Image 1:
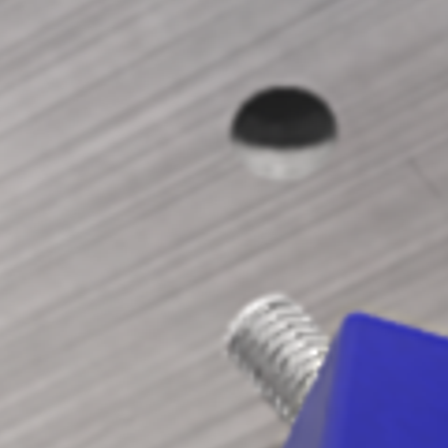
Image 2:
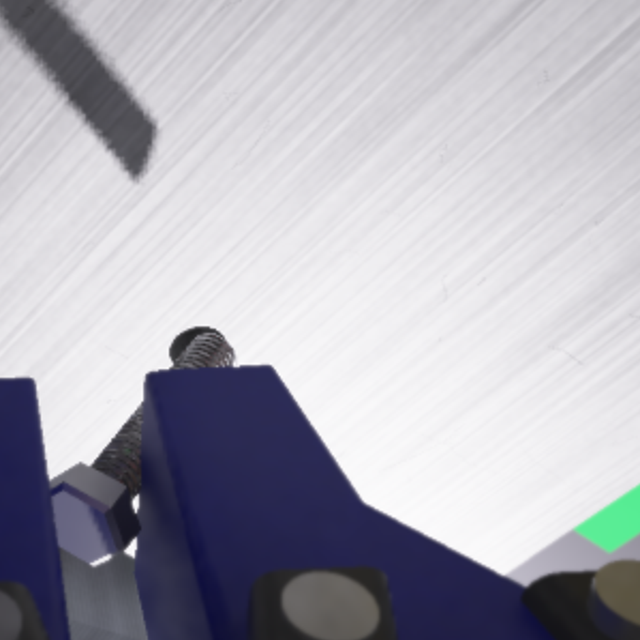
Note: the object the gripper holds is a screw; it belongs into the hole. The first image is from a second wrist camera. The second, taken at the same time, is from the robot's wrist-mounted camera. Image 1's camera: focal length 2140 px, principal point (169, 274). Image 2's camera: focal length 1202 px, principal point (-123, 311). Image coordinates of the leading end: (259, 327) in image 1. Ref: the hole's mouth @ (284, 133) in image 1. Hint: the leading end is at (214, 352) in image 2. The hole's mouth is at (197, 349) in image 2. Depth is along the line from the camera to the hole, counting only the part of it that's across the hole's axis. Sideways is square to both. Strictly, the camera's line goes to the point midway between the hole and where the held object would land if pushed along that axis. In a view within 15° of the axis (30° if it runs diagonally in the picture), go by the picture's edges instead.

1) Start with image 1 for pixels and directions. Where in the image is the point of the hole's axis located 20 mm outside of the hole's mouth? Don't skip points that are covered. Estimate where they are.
(299, 382)
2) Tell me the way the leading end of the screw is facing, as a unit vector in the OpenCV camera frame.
[-0.53, -0.61, 0.59]
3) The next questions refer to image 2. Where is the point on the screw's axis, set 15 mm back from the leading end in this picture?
(129, 460)
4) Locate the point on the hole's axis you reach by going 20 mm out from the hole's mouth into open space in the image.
(250, 510)
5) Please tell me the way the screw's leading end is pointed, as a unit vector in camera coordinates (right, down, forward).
[0.59, -0.50, 0.64]
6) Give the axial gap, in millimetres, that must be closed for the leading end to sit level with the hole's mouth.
7.9 mm
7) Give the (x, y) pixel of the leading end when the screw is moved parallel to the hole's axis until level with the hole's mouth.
(195, 296)
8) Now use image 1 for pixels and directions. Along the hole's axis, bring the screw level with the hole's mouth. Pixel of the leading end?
(255, 234)
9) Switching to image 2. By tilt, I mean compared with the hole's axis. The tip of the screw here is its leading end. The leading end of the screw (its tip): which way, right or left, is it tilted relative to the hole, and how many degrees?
Right, 33°
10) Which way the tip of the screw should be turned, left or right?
It should be turned to the left.
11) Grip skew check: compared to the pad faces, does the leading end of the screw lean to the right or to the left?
right
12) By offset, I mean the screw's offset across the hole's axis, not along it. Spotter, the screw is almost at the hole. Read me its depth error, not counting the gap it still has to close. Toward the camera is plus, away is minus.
+5.6 mm
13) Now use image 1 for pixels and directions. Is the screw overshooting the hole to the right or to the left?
left
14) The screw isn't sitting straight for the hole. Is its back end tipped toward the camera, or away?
Away
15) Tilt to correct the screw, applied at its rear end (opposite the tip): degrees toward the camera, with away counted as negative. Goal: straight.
15°
